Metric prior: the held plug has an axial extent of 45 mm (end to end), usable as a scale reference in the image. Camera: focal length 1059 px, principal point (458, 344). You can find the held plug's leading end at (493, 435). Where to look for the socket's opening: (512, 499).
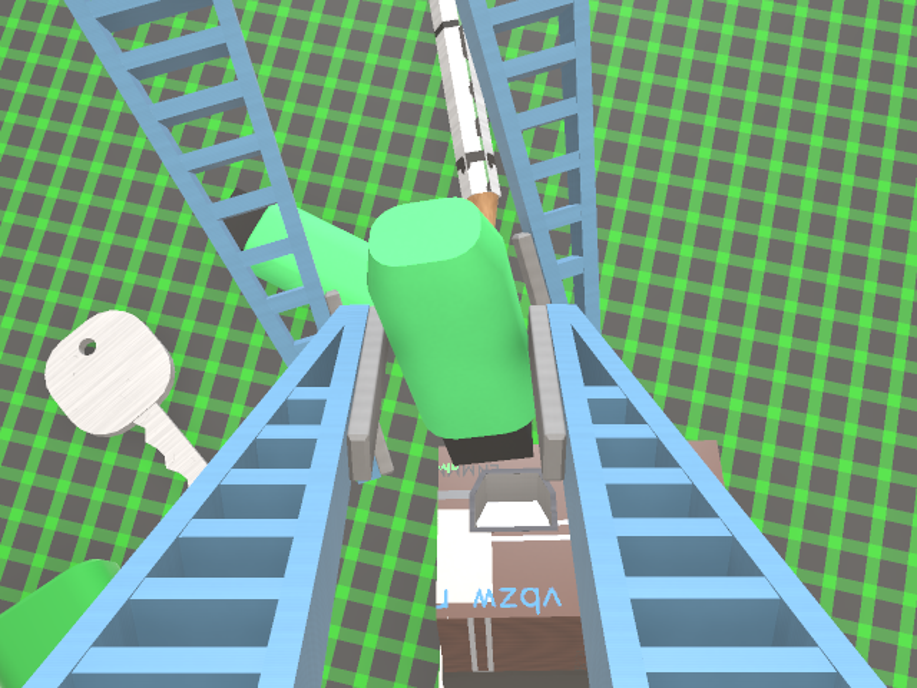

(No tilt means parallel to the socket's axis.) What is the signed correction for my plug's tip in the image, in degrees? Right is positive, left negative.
-9°

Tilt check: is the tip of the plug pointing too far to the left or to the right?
right

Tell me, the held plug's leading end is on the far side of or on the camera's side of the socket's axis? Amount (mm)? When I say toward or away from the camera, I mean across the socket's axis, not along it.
far side, 2 mm

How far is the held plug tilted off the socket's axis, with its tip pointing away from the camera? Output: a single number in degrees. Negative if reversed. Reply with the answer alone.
0

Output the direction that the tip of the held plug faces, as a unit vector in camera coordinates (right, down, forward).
[0.21, 0.61, 0.77]

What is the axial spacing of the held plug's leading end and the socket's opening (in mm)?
17 mm

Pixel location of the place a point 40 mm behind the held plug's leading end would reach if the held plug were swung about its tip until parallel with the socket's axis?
(486, 259)

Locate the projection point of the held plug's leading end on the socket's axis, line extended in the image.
(511, 444)

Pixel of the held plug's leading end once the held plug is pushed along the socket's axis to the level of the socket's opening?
(495, 491)
